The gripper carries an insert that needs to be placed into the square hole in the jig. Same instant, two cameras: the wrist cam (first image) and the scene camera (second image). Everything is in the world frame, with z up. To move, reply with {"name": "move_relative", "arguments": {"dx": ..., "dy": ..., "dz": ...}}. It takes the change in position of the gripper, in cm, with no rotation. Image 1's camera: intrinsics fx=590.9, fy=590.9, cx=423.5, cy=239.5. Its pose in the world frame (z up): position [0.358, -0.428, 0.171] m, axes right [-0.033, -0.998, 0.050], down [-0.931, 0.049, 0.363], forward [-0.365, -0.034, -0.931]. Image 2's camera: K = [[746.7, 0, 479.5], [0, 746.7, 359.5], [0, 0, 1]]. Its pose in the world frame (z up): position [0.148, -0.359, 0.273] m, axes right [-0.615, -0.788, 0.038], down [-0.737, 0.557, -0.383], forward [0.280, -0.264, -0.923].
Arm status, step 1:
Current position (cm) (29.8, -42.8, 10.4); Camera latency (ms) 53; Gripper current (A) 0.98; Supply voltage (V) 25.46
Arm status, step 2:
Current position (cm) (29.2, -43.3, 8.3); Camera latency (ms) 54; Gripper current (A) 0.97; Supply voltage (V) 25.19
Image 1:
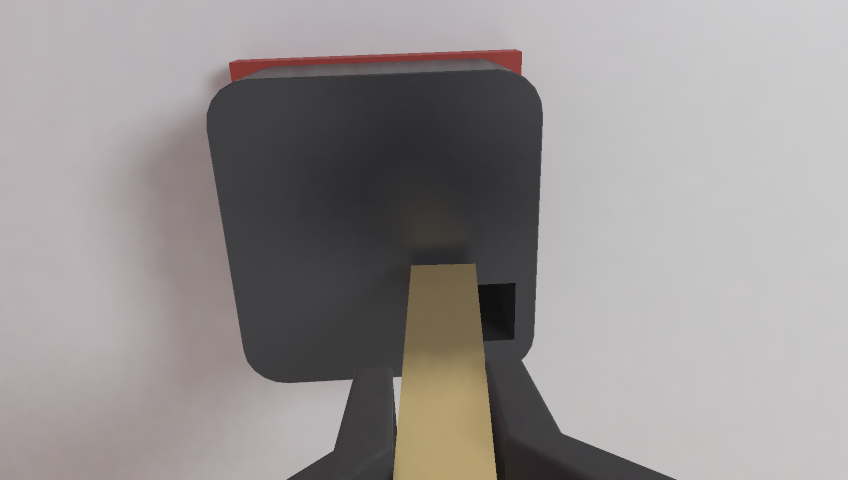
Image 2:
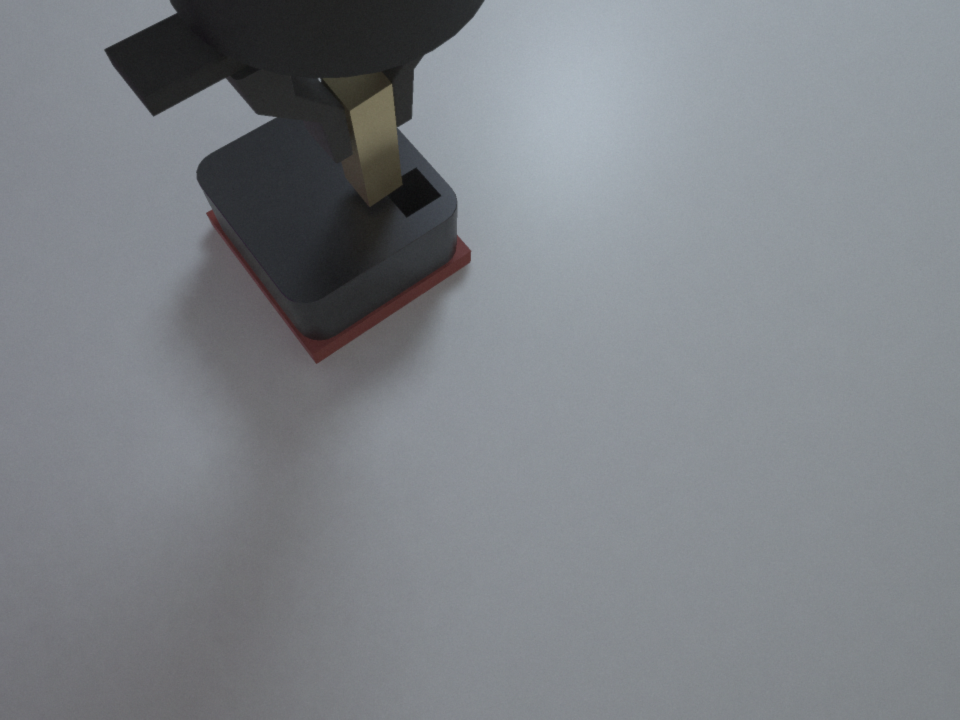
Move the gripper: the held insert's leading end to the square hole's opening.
{"name": "move_relative", "arguments": {"dx": -0.9, "dy": -1.0, "dz": -0.5}}
